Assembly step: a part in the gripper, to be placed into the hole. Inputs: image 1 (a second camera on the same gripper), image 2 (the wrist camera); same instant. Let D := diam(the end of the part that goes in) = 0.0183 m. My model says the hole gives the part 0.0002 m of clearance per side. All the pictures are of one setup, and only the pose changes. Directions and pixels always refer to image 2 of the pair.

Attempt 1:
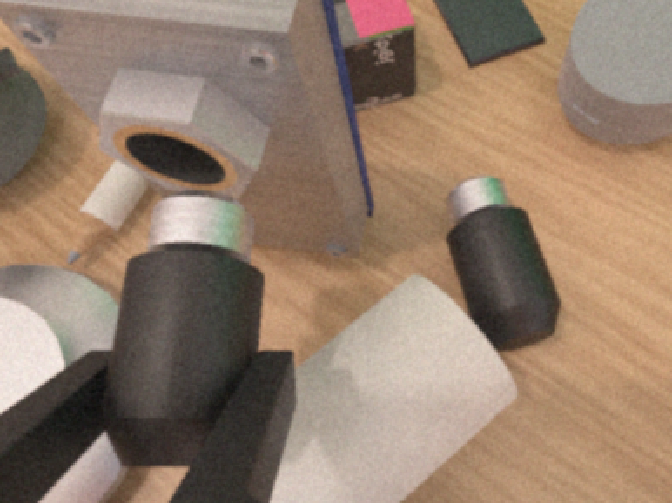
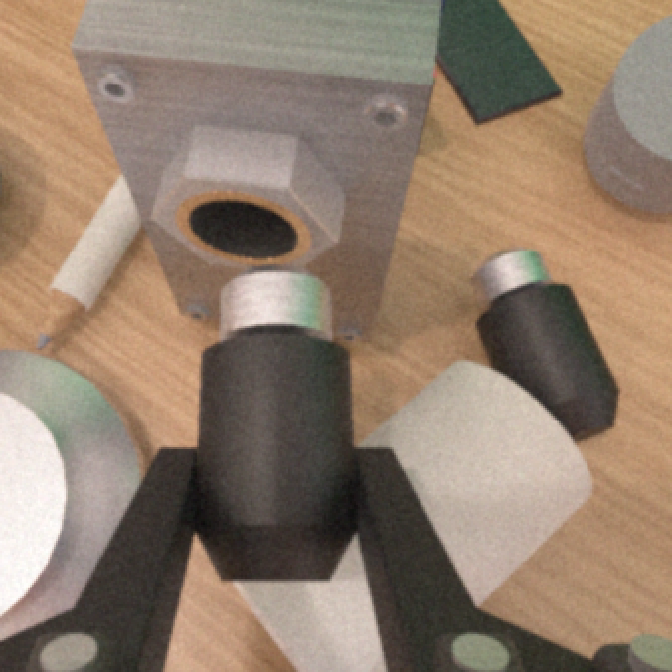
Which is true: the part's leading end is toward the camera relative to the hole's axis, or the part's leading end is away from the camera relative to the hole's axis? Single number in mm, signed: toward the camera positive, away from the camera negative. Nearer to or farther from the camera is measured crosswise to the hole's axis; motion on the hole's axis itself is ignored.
-3.0

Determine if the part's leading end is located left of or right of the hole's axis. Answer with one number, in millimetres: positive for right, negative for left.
7.0

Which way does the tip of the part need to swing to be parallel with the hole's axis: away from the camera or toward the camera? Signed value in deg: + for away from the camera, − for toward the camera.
1

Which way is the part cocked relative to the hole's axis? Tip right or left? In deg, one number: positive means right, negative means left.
-10
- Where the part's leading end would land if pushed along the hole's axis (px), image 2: (281, 248)
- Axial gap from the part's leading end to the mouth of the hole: 6.3 mm

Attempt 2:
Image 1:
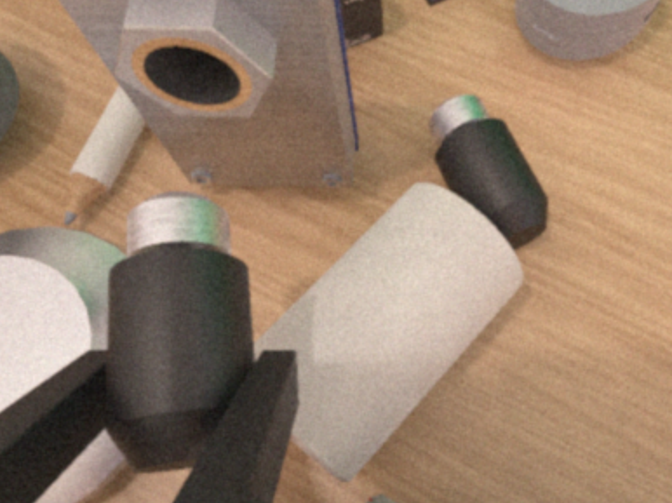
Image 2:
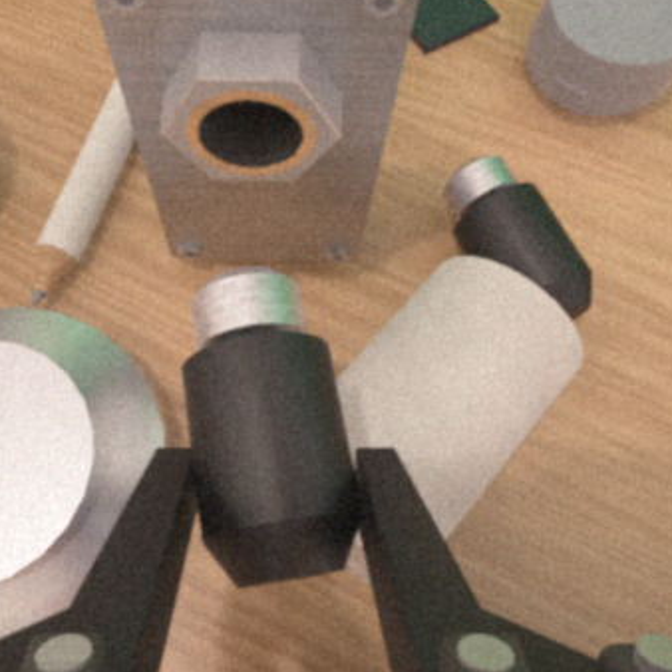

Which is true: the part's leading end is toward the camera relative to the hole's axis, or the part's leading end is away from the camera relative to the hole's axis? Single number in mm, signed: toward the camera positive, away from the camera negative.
-5.3

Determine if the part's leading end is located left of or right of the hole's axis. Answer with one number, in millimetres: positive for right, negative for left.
0.0

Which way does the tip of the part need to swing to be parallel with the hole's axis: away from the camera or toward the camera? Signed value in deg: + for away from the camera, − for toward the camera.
-1

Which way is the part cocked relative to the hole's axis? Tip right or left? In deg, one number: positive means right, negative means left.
-11
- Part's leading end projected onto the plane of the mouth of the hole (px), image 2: (249, 154)
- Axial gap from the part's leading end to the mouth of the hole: 26.4 mm
